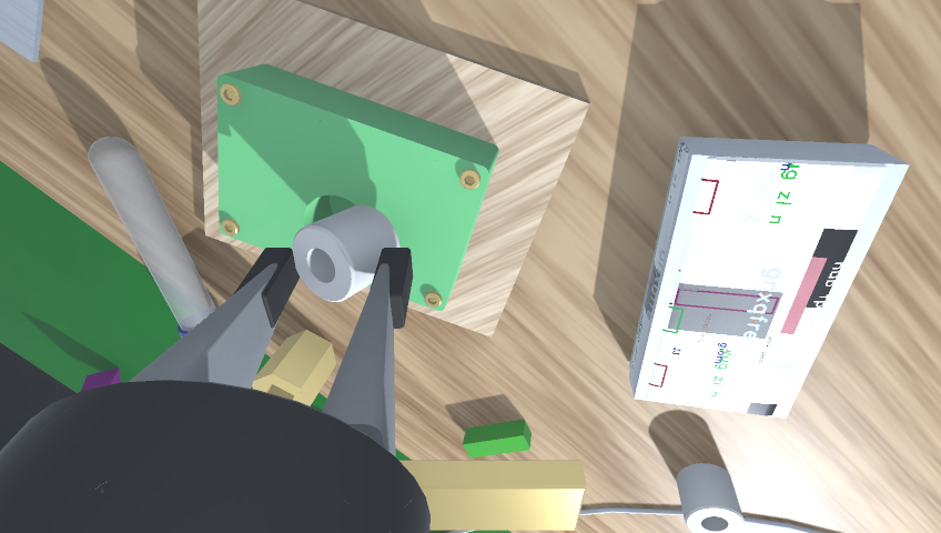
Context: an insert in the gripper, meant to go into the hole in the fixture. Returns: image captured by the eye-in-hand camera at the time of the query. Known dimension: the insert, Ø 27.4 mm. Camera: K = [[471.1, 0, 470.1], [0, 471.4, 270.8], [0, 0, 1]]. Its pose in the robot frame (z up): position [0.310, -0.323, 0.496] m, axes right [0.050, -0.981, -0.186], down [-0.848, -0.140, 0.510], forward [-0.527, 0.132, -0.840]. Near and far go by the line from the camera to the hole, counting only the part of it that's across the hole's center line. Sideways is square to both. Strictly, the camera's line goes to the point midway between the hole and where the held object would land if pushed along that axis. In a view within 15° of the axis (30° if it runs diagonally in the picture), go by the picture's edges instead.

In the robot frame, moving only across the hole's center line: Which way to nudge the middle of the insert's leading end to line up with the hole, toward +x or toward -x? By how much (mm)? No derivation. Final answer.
0.5 mm +x
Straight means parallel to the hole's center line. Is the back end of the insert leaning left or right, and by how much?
Left, 16.4°
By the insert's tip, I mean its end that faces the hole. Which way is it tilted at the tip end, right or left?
right
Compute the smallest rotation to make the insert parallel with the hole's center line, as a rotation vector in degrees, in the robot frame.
[18, -4, 0]
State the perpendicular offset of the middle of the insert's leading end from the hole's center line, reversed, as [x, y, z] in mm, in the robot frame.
[0.5, 14.6, 0.0]
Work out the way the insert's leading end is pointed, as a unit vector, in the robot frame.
[-0.07, -0.31, -0.95]
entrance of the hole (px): (337, 229)
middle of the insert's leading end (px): (369, 240)
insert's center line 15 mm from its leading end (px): (341, 255)
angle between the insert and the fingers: 29.5°
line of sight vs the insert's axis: 45.7°
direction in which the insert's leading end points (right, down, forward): [0.48, -0.38, 0.79]
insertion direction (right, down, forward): [0.19, -0.51, 0.84]
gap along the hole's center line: 4.5 mm
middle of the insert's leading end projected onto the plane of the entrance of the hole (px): (374, 235)
